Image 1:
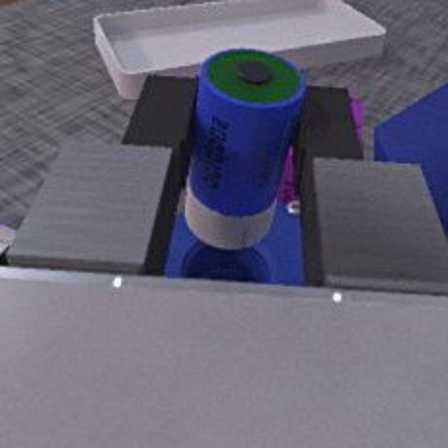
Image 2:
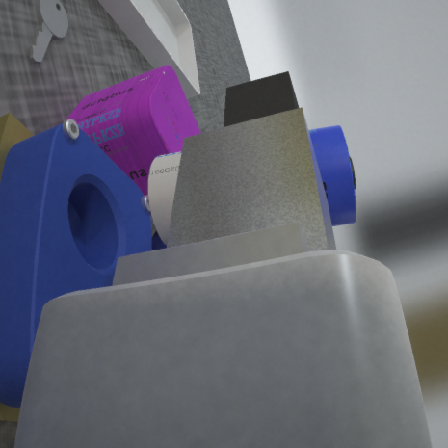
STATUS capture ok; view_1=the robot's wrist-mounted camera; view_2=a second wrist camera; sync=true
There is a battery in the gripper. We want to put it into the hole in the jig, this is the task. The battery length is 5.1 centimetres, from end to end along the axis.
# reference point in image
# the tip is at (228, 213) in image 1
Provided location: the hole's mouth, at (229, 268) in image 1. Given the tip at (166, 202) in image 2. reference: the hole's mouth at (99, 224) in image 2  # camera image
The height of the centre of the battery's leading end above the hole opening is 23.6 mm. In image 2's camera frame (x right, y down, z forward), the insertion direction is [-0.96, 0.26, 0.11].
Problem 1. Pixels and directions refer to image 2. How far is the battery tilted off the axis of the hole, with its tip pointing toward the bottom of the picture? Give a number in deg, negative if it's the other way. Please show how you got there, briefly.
Tip at (166, 202)
50 mm back along its center line: (347, 173)
If it were straight, that would be at (344, 154)
The difference has a component of 20.1 px toward the bottom of the picture
At about 3.83 px/mm, that's 20.1 / 3.83 = 5.2 mm
Its rear end leans asin(5.2 / 50) = 6° that way, so its tip points toward the top of the picture
Answer: -6
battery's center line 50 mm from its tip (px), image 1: (253, 74)
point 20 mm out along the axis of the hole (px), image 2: (157, 208)
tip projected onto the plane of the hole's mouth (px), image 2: (97, 221)
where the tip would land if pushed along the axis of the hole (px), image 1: (225, 267)
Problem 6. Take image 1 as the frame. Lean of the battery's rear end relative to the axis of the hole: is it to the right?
yes
